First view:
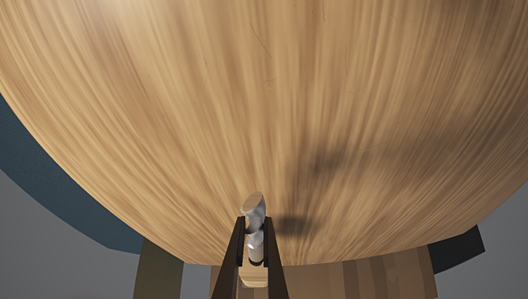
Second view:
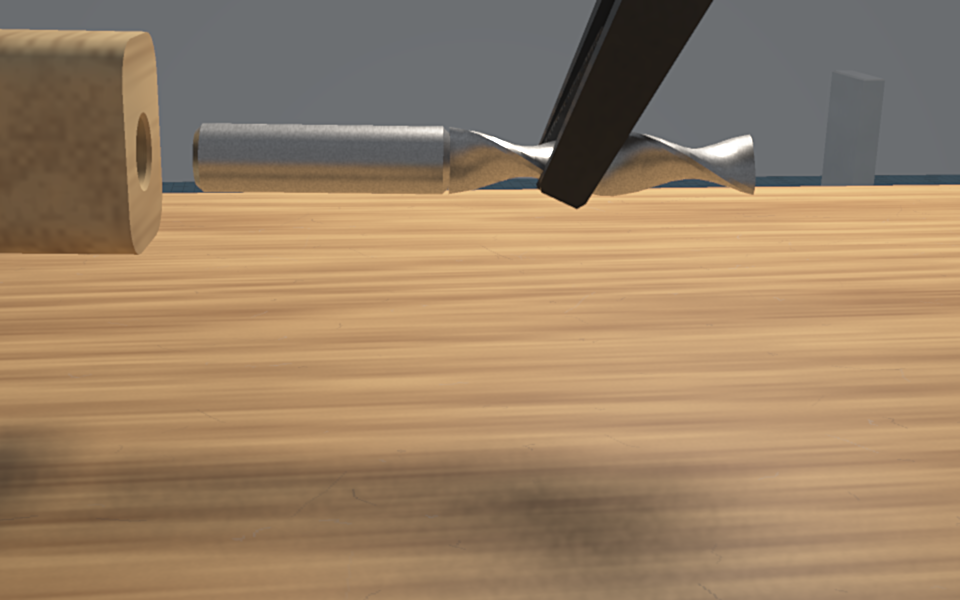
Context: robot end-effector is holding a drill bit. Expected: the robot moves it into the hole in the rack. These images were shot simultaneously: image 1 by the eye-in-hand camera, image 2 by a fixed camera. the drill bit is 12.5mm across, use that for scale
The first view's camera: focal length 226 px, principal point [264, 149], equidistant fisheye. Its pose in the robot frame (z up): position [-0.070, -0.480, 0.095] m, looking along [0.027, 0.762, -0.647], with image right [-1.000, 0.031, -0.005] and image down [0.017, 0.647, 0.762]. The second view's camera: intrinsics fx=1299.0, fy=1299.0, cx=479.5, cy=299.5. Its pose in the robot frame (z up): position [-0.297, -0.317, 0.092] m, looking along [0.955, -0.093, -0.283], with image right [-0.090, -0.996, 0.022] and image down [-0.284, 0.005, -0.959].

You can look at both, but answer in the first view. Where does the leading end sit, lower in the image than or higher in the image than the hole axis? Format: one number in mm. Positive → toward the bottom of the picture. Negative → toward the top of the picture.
-0.9
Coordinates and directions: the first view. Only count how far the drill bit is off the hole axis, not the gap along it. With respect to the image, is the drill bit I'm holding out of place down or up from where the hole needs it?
up
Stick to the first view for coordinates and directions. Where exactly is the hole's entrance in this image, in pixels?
[256, 258]
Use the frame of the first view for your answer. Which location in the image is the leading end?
[256, 255]
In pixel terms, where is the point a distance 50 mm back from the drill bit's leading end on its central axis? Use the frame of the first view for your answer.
[255, 237]
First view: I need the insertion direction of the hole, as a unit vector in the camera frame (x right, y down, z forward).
[-0.01, 0.65, 0.76]
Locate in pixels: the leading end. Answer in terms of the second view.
[196, 157]
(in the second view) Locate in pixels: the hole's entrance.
[144, 151]
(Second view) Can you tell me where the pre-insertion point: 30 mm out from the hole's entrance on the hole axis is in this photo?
[309, 153]
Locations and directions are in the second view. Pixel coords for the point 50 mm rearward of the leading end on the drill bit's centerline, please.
[469, 161]
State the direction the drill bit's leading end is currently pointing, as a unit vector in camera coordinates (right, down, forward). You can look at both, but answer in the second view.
[-1.00, -0.01, -0.05]
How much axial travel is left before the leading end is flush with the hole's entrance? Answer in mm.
9.5 mm
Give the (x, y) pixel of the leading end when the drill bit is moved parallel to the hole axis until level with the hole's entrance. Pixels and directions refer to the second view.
[144, 156]
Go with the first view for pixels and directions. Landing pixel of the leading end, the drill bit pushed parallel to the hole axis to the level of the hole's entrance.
[256, 257]
